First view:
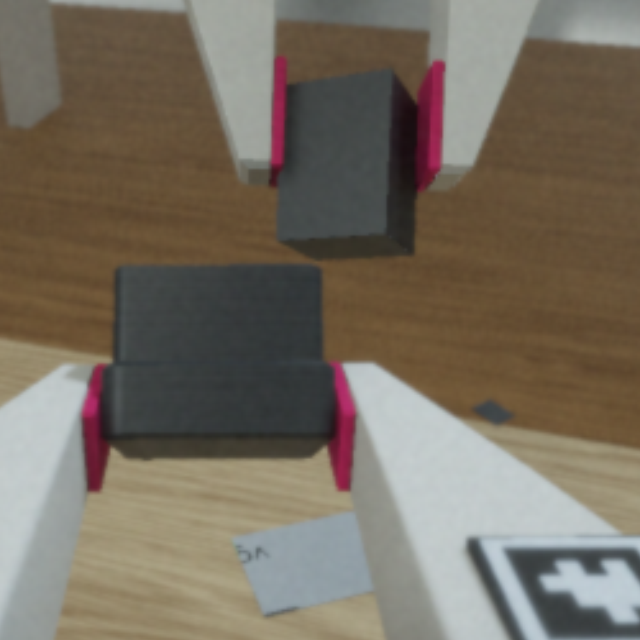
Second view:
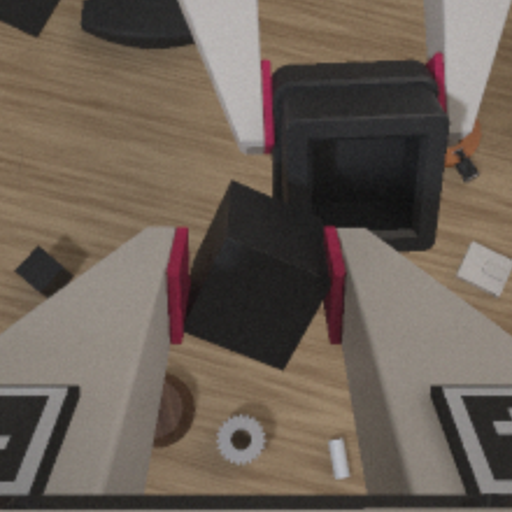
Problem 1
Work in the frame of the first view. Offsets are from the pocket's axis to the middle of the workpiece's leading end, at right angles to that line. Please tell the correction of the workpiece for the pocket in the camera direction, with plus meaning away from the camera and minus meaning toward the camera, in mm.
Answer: -6.0 mm
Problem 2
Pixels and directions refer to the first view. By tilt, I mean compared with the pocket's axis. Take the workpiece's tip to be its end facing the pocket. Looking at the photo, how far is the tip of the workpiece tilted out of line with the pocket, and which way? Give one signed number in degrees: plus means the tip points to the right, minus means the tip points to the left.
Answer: -3°
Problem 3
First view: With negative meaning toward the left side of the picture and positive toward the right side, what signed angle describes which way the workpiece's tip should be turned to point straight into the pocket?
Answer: +3°
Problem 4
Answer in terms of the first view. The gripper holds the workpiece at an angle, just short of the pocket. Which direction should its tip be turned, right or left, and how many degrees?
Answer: Right, 3 degrees
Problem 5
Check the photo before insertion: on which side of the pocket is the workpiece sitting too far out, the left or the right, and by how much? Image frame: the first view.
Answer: The right, 20.1 mm
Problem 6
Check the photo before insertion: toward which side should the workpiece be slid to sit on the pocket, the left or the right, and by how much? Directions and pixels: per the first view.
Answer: The left, 20.1 mm
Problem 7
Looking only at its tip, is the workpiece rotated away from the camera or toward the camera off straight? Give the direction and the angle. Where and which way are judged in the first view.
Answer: Away from the camera, 8°
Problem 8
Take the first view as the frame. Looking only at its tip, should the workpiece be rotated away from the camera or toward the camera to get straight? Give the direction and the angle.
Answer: Toward the camera, 8°
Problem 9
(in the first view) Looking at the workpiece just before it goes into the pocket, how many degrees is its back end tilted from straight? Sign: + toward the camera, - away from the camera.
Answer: +8°
